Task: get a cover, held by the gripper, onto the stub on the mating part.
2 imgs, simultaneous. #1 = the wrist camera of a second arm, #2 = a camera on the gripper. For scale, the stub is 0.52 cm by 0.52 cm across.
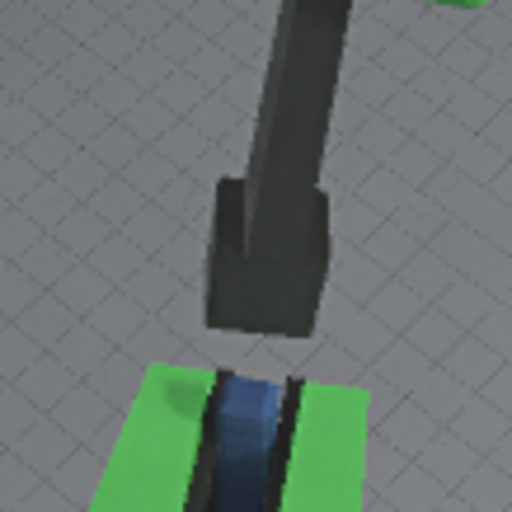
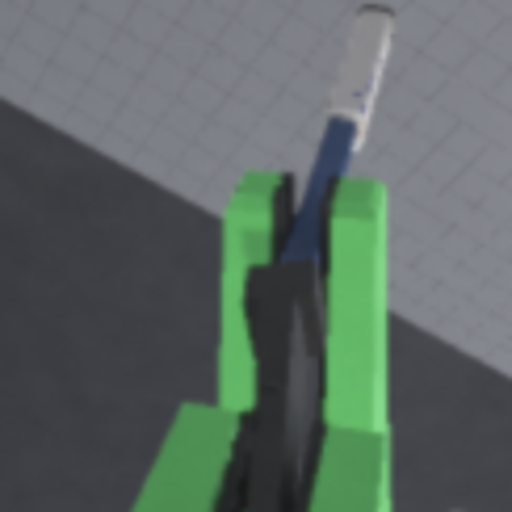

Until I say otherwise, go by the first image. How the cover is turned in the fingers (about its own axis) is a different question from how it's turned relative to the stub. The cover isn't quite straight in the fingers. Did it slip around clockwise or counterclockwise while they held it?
It slipped around counterclockwise, 13 degrees.

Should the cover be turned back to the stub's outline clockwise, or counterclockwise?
clockwise

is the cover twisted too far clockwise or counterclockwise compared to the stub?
counterclockwise

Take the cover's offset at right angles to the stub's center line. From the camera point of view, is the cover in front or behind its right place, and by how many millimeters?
Behind, 3.2 mm

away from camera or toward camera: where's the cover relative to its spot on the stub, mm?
away from camera, 3.2 mm

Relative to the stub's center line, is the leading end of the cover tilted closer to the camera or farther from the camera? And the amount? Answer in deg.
1° farther

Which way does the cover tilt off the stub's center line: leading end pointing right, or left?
Left

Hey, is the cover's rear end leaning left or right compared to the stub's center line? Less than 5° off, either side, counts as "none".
Right
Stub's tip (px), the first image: (249, 390)
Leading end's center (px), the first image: (257, 299)
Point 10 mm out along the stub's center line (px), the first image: (251, 310)
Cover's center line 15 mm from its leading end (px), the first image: (283, 166)
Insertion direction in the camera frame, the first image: [-0.07, 0.67, 0.74]
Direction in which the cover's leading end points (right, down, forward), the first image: [-0.19, 0.65, 0.74]
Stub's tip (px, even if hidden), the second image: (295, 282)
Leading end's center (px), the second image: (286, 292)
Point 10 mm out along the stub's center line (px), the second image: (284, 317)
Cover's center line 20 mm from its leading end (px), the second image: (280, 371)
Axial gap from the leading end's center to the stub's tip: 8.6 mm
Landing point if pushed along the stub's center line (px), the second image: (295, 262)
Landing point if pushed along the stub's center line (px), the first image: (255, 367)

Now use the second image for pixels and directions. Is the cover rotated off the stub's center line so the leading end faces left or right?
Left

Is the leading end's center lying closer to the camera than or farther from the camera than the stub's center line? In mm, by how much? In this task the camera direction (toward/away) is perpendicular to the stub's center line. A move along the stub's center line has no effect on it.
3.1 mm closer

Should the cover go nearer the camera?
No
